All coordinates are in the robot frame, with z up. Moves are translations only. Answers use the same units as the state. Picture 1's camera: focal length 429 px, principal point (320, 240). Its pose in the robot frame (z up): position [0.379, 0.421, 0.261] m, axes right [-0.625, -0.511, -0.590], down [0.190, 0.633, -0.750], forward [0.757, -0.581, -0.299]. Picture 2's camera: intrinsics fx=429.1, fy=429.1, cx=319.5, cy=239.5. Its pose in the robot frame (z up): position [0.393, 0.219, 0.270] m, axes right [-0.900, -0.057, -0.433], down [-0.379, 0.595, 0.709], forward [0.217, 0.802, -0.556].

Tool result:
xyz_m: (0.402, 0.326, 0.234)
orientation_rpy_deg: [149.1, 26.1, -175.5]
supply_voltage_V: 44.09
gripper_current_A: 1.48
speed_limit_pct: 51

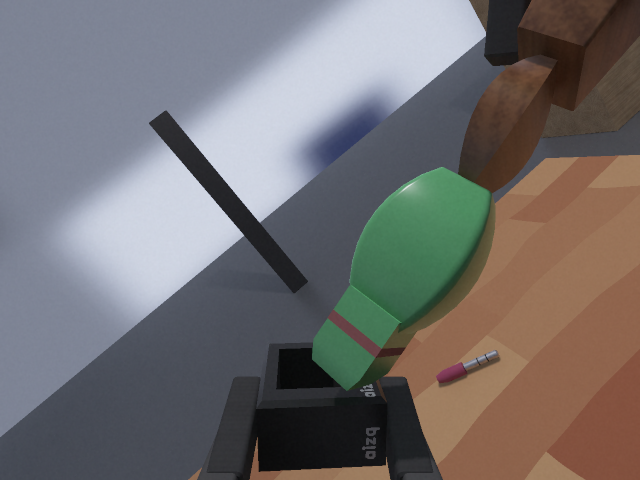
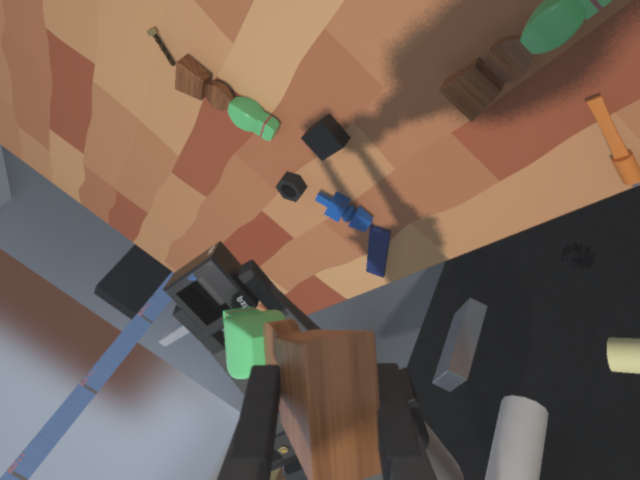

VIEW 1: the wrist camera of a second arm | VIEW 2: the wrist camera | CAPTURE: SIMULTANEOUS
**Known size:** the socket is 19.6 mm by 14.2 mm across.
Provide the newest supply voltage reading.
44.09 V
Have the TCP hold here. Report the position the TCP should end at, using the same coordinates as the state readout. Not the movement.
(0.402, 0.326, 0.234)
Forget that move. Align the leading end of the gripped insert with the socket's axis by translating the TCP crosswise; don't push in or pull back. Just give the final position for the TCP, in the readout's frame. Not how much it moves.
(0.417, 0.320, 0.236)
